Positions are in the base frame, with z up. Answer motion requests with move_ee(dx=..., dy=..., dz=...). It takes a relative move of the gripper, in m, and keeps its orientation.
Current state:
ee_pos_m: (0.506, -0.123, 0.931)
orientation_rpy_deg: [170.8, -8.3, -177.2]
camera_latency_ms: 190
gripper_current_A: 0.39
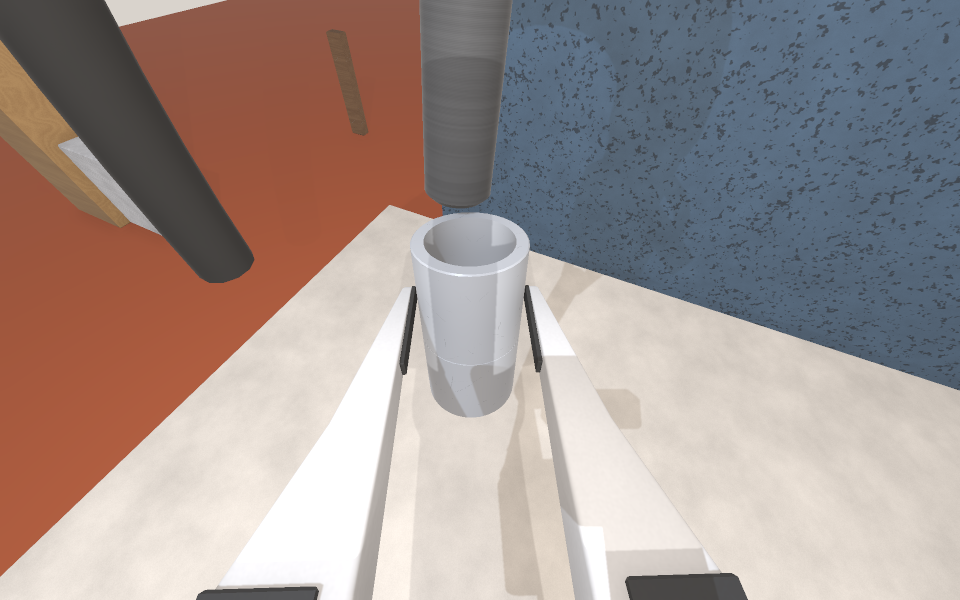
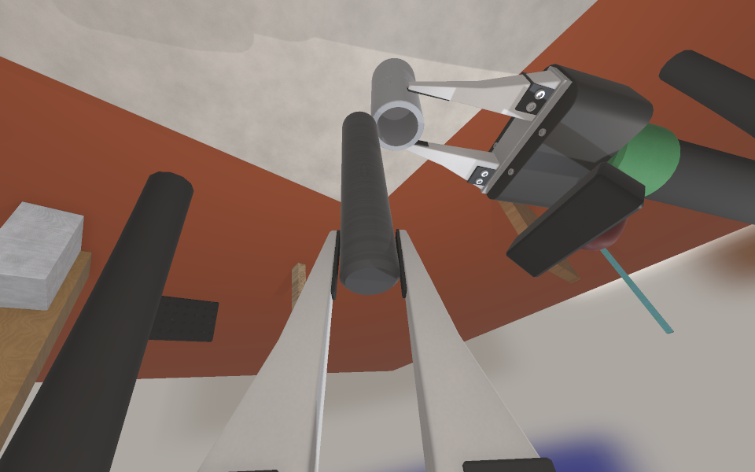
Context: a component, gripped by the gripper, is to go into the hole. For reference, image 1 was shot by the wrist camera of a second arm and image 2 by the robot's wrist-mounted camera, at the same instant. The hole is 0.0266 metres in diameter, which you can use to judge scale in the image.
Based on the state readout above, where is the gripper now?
(0.506, -0.123, 0.931)
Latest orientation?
[170.8, -8.3, -177.2]
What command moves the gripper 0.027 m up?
move_ee(dx=0.000, dy=0.000, dz=0.027)
